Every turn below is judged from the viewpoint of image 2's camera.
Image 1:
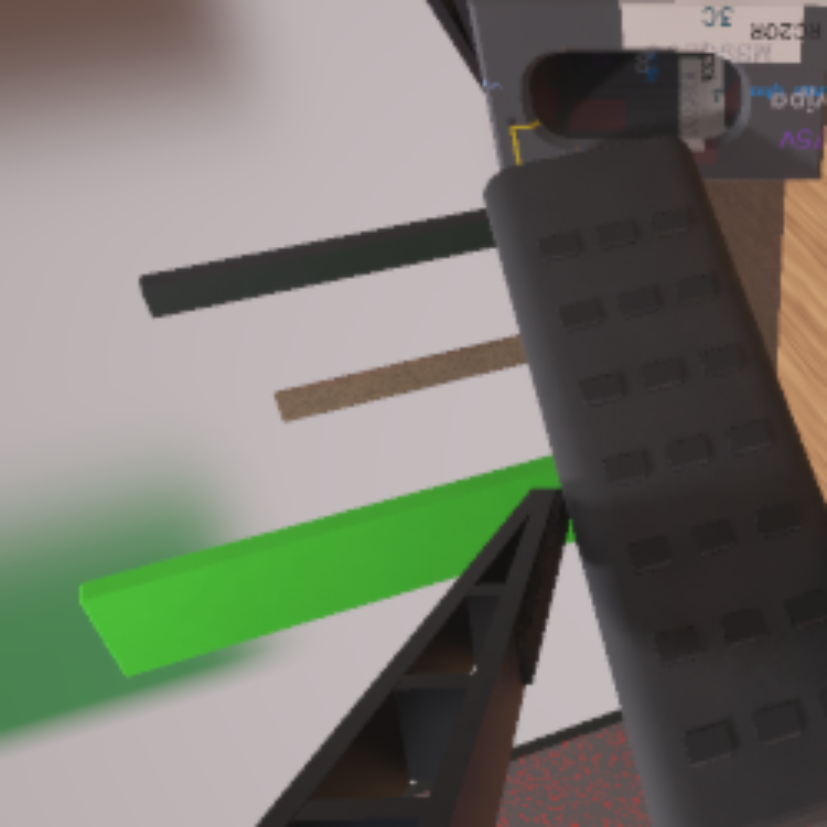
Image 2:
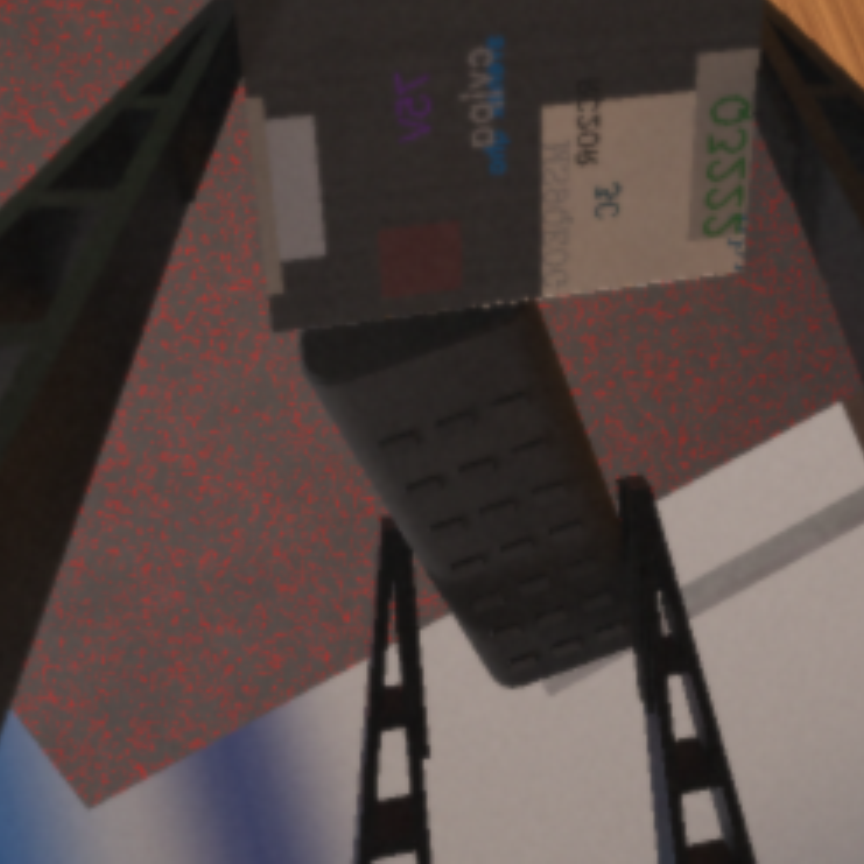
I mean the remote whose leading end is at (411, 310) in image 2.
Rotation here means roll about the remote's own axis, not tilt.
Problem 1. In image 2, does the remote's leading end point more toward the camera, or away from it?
Toward
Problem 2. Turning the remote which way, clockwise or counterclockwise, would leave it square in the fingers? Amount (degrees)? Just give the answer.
2° clockwise
